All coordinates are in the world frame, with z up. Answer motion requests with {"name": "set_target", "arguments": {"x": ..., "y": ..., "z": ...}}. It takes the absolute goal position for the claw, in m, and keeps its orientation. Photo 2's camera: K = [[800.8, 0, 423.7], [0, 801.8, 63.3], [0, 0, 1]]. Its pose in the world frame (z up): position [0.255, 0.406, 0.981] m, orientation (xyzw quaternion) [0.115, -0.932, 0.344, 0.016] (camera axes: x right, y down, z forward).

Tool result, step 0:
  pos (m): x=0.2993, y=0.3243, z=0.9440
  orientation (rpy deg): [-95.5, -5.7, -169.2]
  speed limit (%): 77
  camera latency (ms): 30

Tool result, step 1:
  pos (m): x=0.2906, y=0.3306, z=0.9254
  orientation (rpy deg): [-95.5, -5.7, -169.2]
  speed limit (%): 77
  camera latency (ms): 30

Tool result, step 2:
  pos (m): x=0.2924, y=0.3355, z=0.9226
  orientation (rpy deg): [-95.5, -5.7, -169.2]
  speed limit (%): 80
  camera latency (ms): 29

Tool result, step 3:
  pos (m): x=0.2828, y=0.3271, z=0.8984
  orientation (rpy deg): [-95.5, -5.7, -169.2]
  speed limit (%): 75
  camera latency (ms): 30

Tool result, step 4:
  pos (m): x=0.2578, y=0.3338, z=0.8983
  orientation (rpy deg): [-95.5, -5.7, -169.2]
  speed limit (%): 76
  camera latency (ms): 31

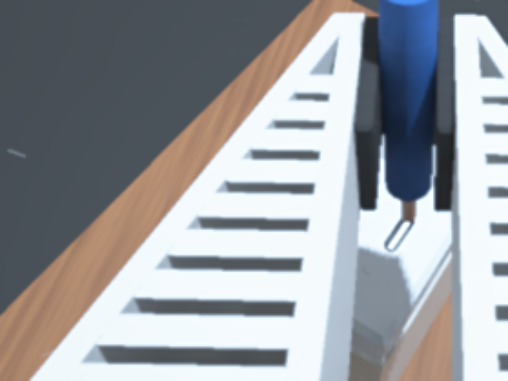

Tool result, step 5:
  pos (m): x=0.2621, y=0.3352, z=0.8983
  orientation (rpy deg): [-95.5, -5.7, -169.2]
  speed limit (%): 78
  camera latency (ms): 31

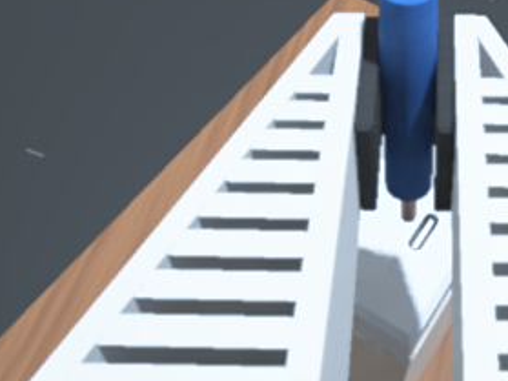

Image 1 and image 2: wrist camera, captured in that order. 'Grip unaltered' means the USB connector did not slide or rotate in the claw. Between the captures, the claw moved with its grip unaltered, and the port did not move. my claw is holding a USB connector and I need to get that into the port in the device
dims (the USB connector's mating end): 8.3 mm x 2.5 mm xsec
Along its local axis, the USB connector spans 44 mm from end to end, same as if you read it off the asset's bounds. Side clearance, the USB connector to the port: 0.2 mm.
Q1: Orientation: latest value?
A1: [-95.5, -5.7, -169.2]
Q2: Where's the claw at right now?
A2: x=0.2621, y=0.3352, z=0.8983
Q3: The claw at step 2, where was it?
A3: x=0.2924, y=0.3355, z=0.9226
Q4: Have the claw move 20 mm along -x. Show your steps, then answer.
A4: Now at x=0.2621, y=0.3352, z=0.8983
Move by x=-0.0200, y=0.0000, z=0.0000
x: 0.2621 - 0.0200 = 0.2421
y: 0.3352 + 0.0000 = 0.3352
z: 0.8983 + 0.0000 = 0.8983
Answer: {"name": "set_target", "arguments": {"x": 0.2421, "y": 0.3352, "z": 0.8983}}
